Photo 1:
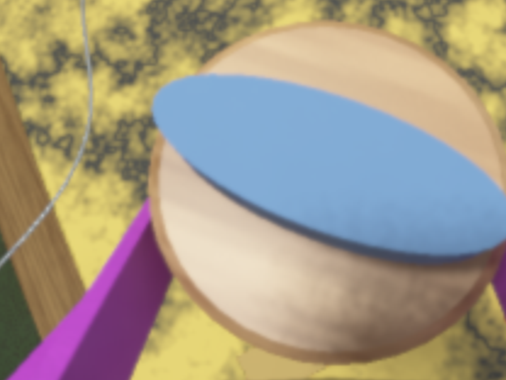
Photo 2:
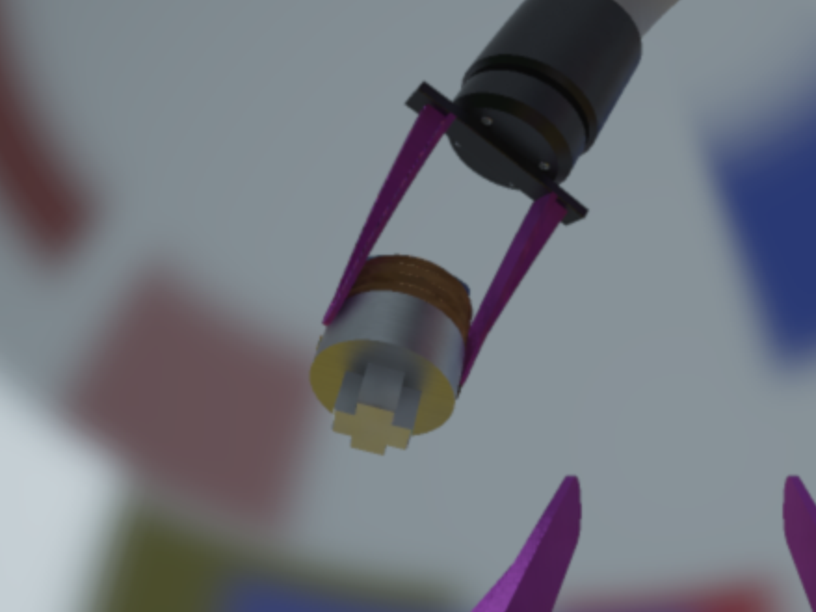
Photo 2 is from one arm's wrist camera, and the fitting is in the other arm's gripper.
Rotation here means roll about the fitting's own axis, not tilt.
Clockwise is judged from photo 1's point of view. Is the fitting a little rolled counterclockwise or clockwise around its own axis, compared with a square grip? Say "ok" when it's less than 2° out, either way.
Clockwise
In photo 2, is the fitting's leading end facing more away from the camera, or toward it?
Toward
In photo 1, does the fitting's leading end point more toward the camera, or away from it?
Away
